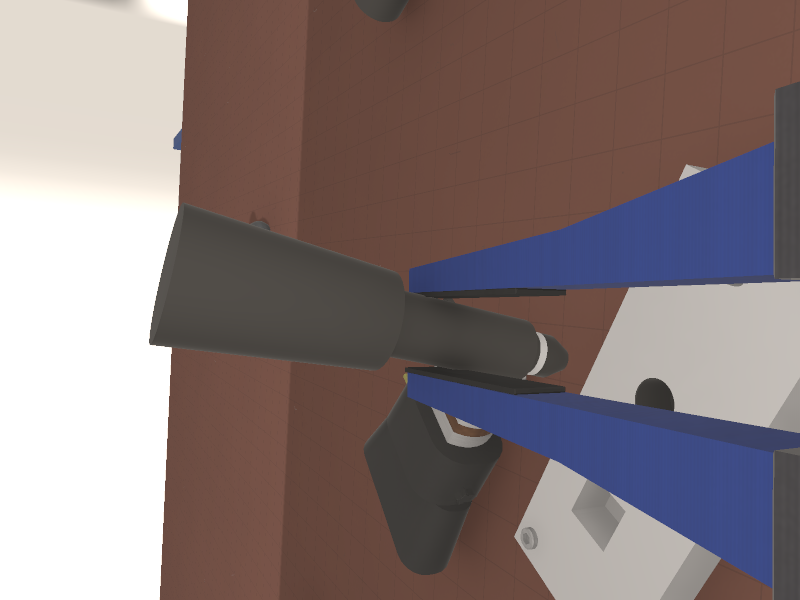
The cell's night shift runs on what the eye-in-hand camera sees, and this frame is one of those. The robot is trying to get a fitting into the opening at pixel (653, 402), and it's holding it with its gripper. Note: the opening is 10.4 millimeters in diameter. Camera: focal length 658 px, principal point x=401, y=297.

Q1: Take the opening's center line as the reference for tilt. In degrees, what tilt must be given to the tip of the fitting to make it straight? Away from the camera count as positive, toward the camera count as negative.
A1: +2°

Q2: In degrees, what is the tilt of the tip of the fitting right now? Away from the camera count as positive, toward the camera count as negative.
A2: -2°

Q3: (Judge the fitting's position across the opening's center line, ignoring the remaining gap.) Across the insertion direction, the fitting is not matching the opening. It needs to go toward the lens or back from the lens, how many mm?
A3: Toward the lens, 6.9 mm.

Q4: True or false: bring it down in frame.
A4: True

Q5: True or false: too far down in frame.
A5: False

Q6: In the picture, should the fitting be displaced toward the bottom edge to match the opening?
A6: Yes

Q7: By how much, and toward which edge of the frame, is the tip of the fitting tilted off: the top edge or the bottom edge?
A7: 10° toward the bottom edge

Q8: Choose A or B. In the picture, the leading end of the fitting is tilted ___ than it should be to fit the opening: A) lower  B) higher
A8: A

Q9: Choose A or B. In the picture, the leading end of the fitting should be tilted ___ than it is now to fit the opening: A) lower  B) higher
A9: B
